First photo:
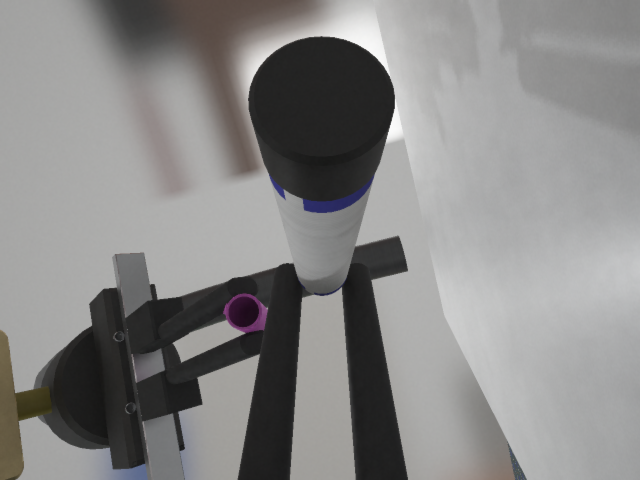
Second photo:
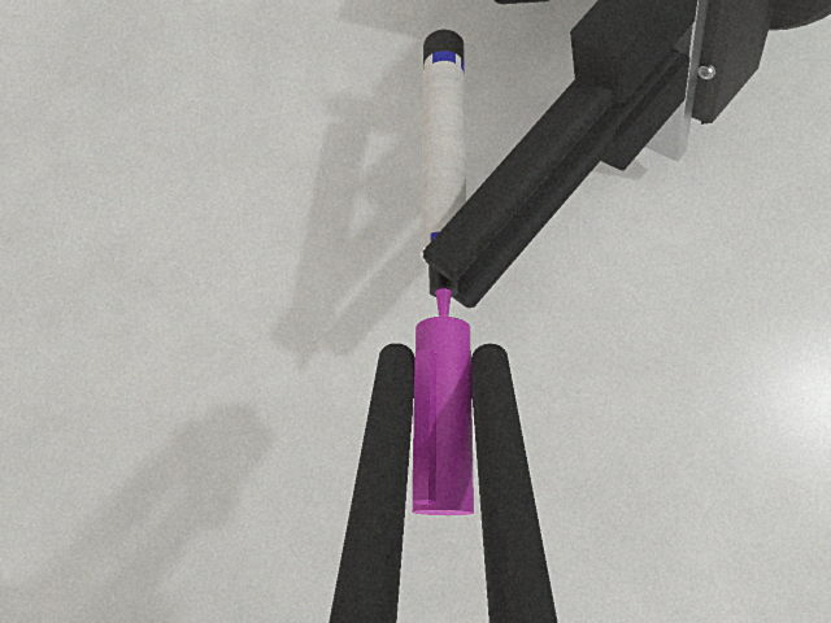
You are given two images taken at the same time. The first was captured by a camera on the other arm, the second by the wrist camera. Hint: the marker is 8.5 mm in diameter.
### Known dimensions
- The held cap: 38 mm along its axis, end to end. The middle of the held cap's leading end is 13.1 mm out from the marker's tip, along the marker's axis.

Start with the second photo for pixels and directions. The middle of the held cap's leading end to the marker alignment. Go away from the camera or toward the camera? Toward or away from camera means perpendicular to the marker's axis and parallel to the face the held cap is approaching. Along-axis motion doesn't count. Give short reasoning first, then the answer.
Leading end at (443, 326), marker at (443, 317)
Gap along the axis ≈ 13.1 mm
Pushed straight on, it lands at (443, 271)
Its miss has a component of 45.2 px toward the camera
Scale that way ≈ 1.76 px/mm
Offset = 45.2 / 1.76 = 25.7 mm
Answer: Away
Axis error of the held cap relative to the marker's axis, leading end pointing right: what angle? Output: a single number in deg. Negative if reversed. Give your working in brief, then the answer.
Leading end at (443, 326)
30 mm back along its center line: (442, 471)
If it were straight, that would be at (442, 471)
The difference has a component of 0.0 px left
At about 5.21 px/mm, that's 0.0 / 5.21 = 0.0 mm
Its rear end leans asin(0.0 / 30) = 0° that way
Answer: 0
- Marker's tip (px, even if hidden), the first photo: (322, 283)
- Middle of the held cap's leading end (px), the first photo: (243, 311)
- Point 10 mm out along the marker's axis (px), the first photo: (322, 288)
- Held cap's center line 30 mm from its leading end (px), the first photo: (256, 320)
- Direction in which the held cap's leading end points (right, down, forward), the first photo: [-0.01, -0.27, -0.96]
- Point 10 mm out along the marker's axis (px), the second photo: (443, 353)
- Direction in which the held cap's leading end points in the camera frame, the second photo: [0.02, -0.92, 0.40]
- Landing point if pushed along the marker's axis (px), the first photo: (236, 306)
